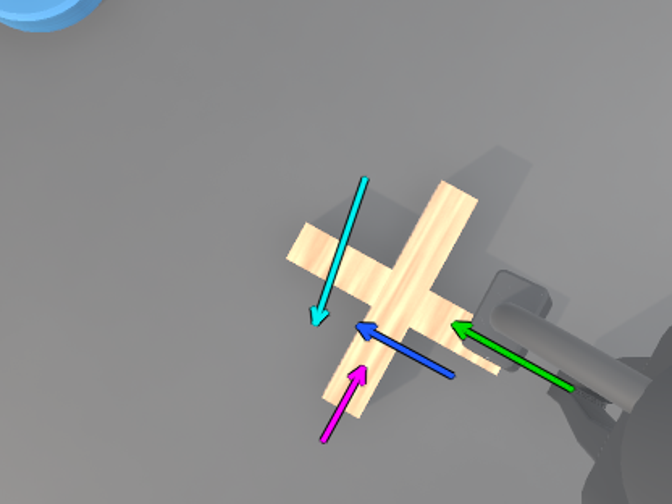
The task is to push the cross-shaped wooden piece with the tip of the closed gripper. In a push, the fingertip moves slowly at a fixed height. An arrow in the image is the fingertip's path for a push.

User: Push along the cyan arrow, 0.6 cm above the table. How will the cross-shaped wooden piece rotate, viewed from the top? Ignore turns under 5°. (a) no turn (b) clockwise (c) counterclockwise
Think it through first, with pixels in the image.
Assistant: The push goes from (364, 179) to (315, 322).
In the image, it goes mostly down.
The center of mass is at (399, 298).
The push's line passes left of the center of mass.
Pushing down, left of the center of mass, turns it counterclockwise.
Answer: c
